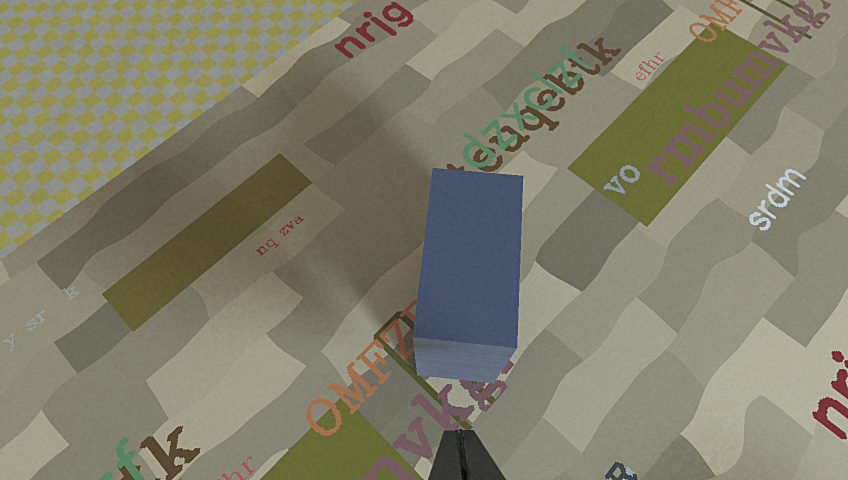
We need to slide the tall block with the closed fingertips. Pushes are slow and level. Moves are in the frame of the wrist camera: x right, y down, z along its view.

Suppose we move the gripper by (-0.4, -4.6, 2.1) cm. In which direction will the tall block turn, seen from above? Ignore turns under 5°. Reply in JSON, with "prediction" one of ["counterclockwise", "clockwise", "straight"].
{"prediction": "clockwise"}

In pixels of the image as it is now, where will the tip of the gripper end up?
(444, 306)

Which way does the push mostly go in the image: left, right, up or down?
up

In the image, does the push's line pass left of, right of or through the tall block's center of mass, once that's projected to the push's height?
Left of it

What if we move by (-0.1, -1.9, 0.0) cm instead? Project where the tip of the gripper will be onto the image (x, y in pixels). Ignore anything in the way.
(456, 394)
